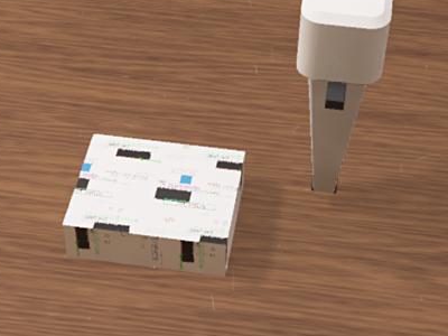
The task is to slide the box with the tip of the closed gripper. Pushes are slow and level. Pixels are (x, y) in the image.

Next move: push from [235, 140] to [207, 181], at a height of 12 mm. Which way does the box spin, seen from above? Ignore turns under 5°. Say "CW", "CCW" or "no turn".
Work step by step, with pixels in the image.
In the image, it goes mostly down.
The center of mass is at [157, 203].
The push's line passes right of the center of mass.
Pushing down, right of the center of mass, turns it clockwise.
Answer: CW
